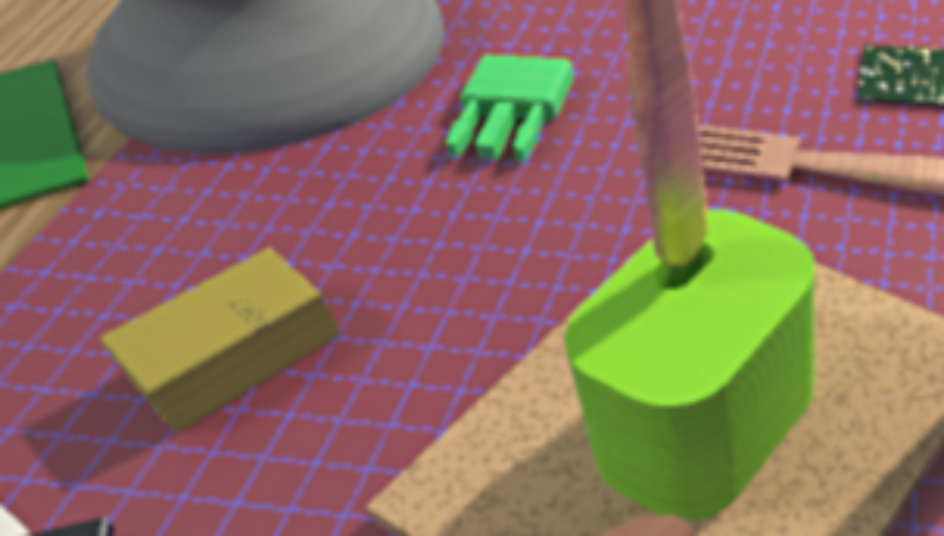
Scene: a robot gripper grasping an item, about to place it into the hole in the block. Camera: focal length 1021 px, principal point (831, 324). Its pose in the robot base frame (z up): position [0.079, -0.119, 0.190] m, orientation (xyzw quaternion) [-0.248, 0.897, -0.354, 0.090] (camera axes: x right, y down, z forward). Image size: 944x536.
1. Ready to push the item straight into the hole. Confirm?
Yes. It's lined up and straight, so slide it straight in.
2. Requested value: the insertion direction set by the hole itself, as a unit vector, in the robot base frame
[0.00, 0.00, -1.00]
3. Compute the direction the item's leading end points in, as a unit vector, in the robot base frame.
[0.00, 0.00, -1.00]
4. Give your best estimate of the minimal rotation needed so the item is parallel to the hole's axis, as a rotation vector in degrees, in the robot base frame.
[0, 0, 0]
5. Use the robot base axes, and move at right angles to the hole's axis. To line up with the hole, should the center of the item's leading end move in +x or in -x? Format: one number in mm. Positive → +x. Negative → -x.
0.5
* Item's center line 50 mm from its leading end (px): (655, 37)
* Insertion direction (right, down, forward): [-0.01, 0.68, 0.73]
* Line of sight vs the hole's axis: 47°
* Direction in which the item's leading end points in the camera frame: [-0.01, 0.68, 0.74]
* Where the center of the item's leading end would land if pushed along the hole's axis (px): (684, 265)
